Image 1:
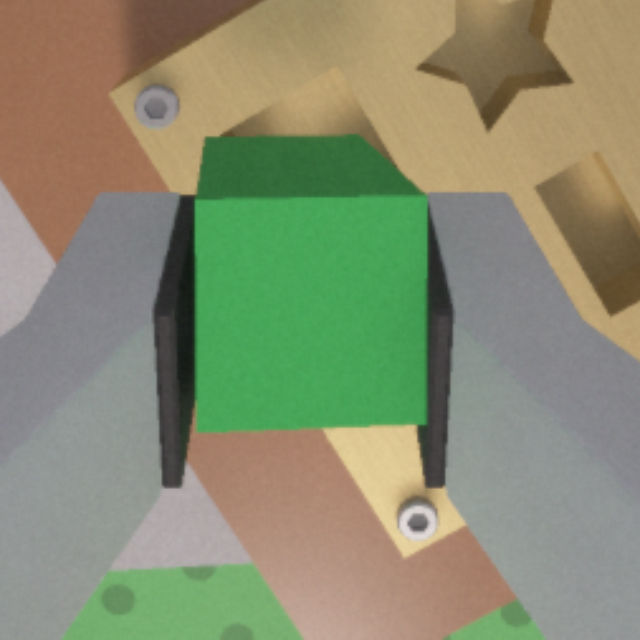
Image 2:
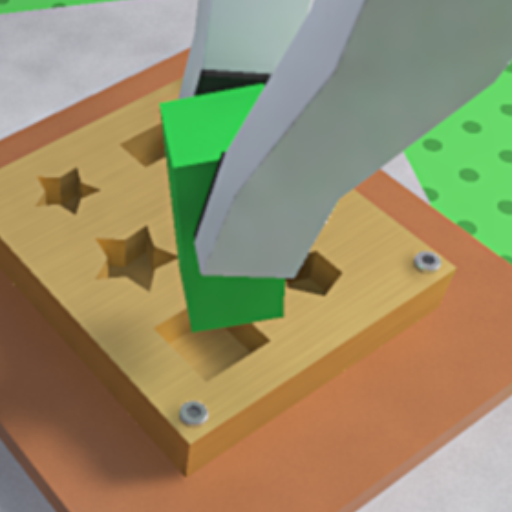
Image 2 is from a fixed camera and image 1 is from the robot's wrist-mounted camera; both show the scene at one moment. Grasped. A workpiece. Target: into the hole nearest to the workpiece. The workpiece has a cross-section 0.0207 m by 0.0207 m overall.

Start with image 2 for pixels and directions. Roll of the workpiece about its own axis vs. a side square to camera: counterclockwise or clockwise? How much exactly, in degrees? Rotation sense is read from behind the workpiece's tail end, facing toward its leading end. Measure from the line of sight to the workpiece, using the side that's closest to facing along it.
Counterclockwise, 7.5 degrees

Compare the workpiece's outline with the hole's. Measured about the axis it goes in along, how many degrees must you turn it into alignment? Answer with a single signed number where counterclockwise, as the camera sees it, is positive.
+30.9 degrees

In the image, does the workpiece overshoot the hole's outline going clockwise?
Yes.

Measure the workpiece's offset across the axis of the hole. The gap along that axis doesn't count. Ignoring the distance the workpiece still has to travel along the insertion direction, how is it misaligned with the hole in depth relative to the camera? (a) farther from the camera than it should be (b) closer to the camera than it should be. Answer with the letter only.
b

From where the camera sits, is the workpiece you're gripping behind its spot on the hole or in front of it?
In front

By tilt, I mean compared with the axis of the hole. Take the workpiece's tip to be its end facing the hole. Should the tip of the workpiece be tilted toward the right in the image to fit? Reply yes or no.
no

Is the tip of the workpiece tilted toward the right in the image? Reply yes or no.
yes

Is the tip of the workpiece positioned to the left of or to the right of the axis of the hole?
Right

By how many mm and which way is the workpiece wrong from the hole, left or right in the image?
2.8 mm right

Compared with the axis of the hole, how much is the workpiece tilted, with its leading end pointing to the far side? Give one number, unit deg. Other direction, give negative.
-2.3

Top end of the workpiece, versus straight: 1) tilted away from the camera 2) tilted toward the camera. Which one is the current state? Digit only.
1
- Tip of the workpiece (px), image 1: (282, 212)
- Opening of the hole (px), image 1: (312, 158)
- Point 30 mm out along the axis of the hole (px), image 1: (315, 221)
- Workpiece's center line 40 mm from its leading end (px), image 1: (306, 293)
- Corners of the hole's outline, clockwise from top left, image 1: (219, 135), (336, 65), (406, 180), (289, 247)
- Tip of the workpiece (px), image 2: (229, 292)
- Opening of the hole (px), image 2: (211, 334)
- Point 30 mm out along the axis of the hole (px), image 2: (222, 253)
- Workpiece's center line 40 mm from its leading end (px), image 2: (221, 152)
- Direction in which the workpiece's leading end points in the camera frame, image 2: [0.17, 0.62, 0.76]
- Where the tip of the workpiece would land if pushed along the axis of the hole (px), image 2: (221, 347)
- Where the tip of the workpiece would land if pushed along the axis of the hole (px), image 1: (285, 168)
